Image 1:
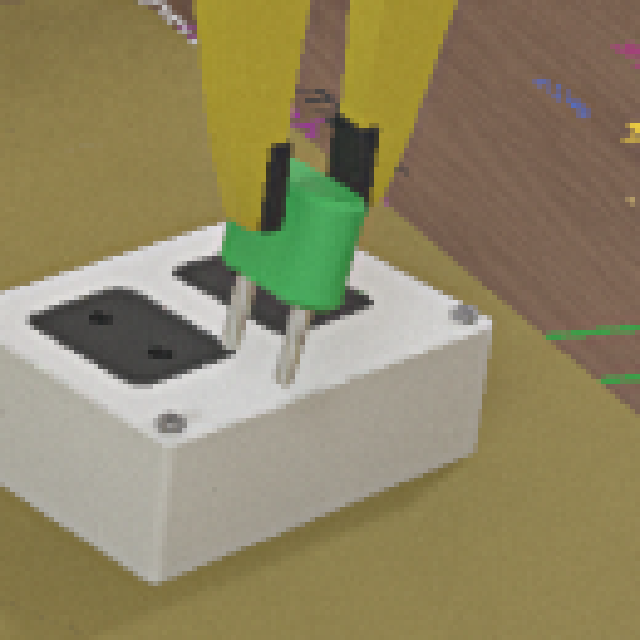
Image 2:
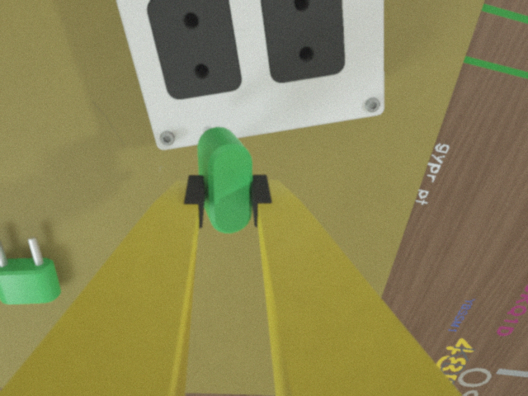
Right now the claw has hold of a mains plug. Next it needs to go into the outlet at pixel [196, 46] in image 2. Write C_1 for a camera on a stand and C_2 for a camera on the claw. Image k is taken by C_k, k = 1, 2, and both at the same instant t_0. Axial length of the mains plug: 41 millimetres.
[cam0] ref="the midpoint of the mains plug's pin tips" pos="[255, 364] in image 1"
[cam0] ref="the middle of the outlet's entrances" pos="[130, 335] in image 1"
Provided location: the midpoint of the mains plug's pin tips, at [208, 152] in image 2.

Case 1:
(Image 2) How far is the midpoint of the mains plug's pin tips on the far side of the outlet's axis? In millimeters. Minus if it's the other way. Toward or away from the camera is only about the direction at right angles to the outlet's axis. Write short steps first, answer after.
Image 2: tip at [208, 152], outlet at [196, 46]
Image 1: tip at [255, 364], outlet at [130, 335]
Let g be the gap along the axis, d the offset away from image 2's camera, and s the offset to the right in image 2
s ≈ 11.8 mm
In image 2 it looks 36.6 mm out along the axis: 0.17 g + 0.97 d - 0.19 s = 36.6
In image 1 it looks -3.6 mm out along the axis: 0.89 g - 0.42 d + 0.18 s = -3.6
Solving: g = 11.5 mm, d = 38.0 mm
=> 38.0
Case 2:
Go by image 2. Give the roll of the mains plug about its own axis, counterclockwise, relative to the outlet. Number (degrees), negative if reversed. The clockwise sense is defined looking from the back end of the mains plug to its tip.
-10
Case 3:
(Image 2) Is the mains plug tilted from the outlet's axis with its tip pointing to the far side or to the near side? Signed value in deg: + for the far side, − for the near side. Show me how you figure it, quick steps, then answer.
Tip at [208, 152]
30 mm back along its center line: [224, 180]
If it were straight, that would be at [205, 185]
The difference has a component of 7.0 px to the near side
At about 2.55 px/mm, that's 7.0 / 2.55 = 2.7 mm
Its back end leans asin(2.7 / 30) = 5° that way, so its tip points to the far side
=> 5
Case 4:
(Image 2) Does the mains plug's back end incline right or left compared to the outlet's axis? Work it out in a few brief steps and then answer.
Tip at [208, 152]
30 mm back along its center line: [224, 180]
If it were straight, that would be at [205, 185]
The difference has a component of 17.7 px right
At about 2.85 px/mm, that's 17.7 / 2.85 = 6.2 mm
Its back end leans asin(6.2 / 30) = 12° that way, so its tip points left
=> Right
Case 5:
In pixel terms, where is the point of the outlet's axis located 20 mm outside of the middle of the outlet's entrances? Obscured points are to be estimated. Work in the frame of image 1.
[139, 250]
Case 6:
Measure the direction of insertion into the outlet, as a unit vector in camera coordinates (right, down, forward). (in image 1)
[-0.11, 0.93, 0.34]
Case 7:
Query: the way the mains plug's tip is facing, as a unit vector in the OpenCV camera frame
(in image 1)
[-0.26, 0.95, 0.17]
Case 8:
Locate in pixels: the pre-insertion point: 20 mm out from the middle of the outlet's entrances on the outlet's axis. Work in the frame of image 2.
[193, 56]
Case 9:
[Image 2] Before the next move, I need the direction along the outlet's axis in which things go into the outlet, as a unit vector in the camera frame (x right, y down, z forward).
[-0.08, -0.48, 0.87]
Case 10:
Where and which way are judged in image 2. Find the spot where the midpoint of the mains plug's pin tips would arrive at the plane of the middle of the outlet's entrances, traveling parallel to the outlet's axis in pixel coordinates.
[209, 142]
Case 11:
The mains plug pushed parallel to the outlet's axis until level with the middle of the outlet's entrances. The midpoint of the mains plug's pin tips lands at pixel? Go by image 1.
[249, 414]
